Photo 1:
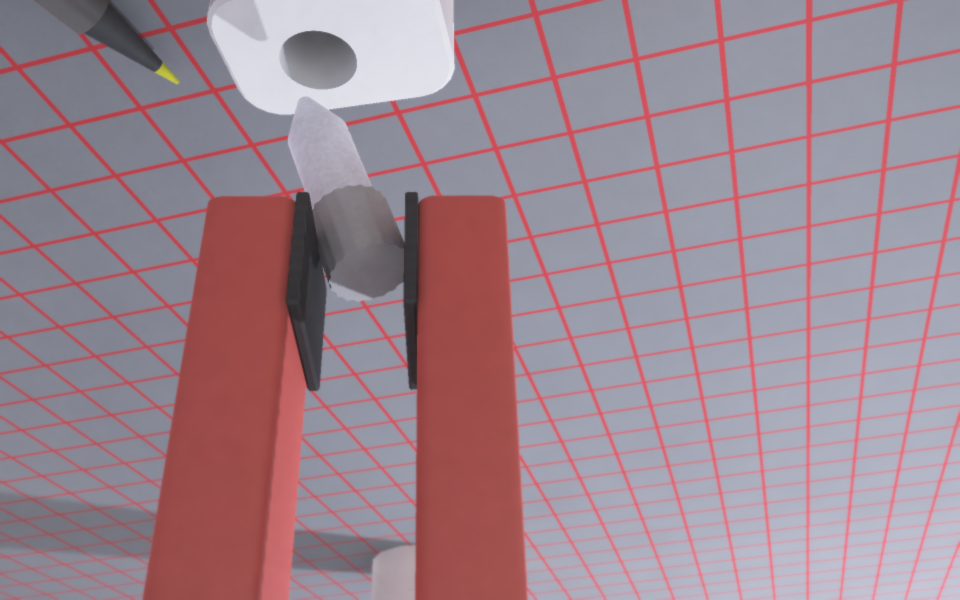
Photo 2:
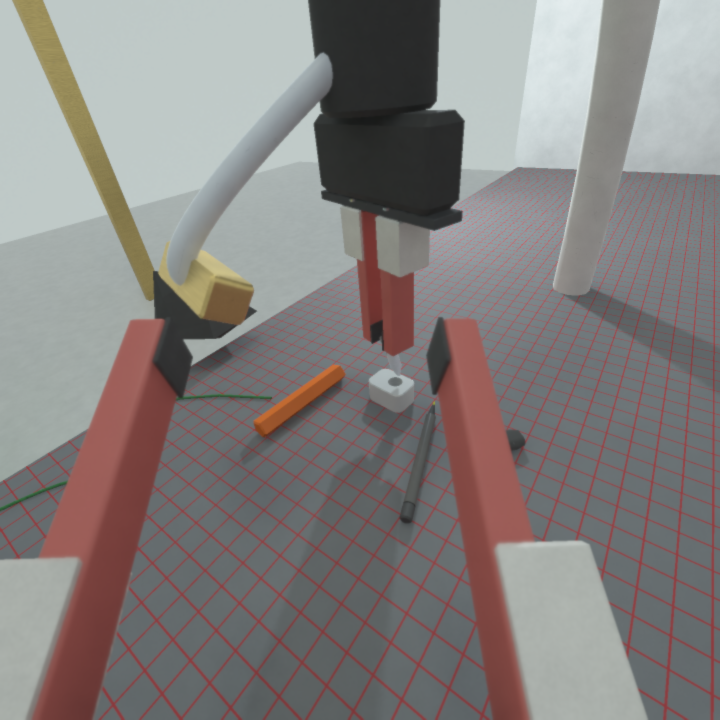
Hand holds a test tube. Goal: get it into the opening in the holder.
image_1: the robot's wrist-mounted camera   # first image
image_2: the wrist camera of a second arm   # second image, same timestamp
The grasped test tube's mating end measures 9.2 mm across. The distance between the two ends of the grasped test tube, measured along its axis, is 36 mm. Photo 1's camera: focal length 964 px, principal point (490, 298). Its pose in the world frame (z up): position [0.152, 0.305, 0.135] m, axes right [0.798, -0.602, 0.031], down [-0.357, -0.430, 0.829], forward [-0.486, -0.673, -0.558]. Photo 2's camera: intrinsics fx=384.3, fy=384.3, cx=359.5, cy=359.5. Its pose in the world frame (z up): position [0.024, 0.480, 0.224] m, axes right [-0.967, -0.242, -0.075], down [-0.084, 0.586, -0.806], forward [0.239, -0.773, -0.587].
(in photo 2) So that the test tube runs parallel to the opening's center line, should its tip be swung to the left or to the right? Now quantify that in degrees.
left, 14.8°

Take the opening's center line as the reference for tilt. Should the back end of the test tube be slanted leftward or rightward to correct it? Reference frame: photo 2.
It should be slanted rightward.

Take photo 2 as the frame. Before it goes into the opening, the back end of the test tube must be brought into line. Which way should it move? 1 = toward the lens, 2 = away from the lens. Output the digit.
1

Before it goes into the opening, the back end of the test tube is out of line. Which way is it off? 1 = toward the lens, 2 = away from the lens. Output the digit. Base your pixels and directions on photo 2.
2
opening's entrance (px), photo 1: (318, 61)
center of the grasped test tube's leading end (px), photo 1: (304, 102)
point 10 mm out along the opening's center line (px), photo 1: (313, 106)
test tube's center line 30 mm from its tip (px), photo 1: (358, 240)
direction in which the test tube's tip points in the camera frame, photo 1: [-0.35, -0.75, 0.56]
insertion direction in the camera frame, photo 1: [-0.03, -0.83, 0.56]
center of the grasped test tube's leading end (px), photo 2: (398, 375)
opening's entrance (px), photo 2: (395, 381)
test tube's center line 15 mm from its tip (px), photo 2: (393, 359)
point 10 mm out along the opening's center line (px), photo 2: (394, 372)
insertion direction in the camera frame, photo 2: [0.08, 0.81, 0.59]
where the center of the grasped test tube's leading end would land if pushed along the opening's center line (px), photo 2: (399, 381)
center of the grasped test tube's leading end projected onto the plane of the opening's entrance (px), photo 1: (307, 73)

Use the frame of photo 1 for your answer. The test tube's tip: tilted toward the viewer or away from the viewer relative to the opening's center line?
away

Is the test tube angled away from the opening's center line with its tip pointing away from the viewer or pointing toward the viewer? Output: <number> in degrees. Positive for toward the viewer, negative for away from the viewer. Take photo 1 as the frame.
-7.3
